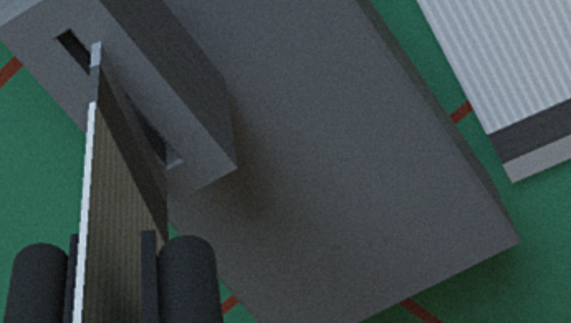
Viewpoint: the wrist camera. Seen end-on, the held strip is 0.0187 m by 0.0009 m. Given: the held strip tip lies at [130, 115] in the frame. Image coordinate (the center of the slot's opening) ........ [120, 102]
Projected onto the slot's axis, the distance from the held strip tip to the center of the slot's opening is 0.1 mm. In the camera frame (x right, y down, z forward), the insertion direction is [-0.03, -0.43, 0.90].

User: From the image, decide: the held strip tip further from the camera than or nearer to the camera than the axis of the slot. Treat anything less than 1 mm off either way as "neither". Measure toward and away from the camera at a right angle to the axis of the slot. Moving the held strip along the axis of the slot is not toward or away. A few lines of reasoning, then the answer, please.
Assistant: Leading end at [130, 115], slot at [120, 102]
Gap along the axis ≈ 0.1 mm
Pushed straight in, it lands at [130, 114]
Its miss has a component of 11.8 px further from the camera
Scale that way ≈ 8.03 px/mm
Offset = 11.8 / 8.03 = 1.5 mm
So: further
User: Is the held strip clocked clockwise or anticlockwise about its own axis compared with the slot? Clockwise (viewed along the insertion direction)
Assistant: clockwise
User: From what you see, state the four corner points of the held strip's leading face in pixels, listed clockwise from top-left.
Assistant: [92, 44], [100, 41], [166, 180], [158, 183]
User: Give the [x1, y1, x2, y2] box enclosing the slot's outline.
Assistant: [55, 31, 180, 168]
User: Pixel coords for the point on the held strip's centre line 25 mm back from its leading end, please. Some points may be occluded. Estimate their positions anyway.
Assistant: [128, 302]
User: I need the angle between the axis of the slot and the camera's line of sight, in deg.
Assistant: 36°
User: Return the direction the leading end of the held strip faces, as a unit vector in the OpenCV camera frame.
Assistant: [-0.03, -0.43, 0.90]
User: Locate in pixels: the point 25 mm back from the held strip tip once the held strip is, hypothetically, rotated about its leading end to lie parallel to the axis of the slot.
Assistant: [128, 302]
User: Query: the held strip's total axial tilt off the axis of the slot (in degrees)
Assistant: 0°
